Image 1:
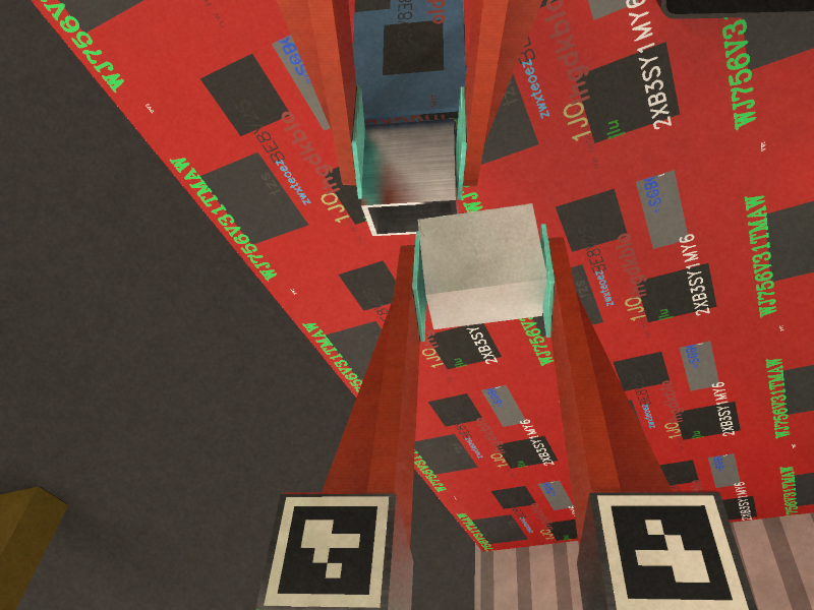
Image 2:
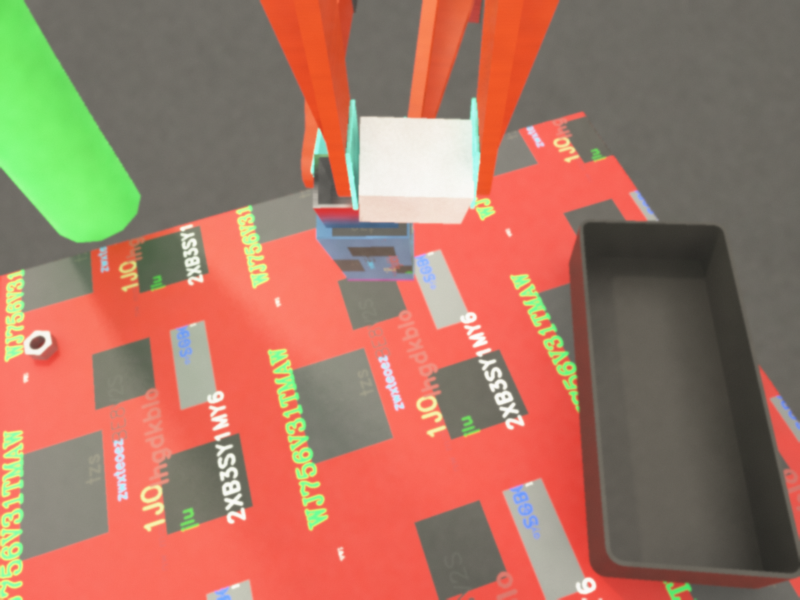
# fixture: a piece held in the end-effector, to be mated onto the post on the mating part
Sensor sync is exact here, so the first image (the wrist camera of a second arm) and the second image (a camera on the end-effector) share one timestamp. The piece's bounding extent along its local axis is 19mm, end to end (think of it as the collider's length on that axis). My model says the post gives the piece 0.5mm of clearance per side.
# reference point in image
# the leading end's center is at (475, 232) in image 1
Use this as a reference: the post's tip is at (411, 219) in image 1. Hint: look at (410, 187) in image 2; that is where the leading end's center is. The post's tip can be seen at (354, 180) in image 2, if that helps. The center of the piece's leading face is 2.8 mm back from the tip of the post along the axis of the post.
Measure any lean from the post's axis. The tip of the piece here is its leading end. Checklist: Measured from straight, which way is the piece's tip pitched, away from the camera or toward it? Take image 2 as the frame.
The tip is pitched 2° toward the camera.
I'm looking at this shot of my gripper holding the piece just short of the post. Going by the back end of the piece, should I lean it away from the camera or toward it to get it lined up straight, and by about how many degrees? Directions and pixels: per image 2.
Toward the camera, 2°
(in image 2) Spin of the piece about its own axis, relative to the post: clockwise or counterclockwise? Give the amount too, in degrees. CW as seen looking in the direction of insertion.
0°
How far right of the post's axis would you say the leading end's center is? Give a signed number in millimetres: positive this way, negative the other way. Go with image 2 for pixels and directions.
+13
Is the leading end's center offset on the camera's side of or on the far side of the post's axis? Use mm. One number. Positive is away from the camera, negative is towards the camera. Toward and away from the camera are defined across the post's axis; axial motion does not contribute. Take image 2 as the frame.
-6
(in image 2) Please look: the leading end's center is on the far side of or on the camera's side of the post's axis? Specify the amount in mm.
Camera's side, 6 mm
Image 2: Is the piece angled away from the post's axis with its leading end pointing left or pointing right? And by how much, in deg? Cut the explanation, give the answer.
Left, 6°
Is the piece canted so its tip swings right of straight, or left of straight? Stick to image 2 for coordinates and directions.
Left
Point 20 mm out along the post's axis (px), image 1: (411, 300)
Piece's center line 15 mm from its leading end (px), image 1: (484, 291)
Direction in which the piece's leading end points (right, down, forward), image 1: [-0.08, -0.89, 0.44]
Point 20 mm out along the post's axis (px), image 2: (343, 151)
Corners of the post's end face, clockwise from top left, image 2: (313, 154), (395, 153), (394, 207), (312, 207)
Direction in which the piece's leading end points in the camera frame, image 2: [-0.06, 0.18, 0.98]
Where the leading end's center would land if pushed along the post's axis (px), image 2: (410, 191)
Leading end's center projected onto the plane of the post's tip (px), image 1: (475, 221)
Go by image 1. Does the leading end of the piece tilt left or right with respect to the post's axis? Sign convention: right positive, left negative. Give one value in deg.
-5
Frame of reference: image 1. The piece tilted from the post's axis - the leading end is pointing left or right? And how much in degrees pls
Left, 5°
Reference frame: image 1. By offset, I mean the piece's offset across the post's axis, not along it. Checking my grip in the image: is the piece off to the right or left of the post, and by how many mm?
Right, 14 mm
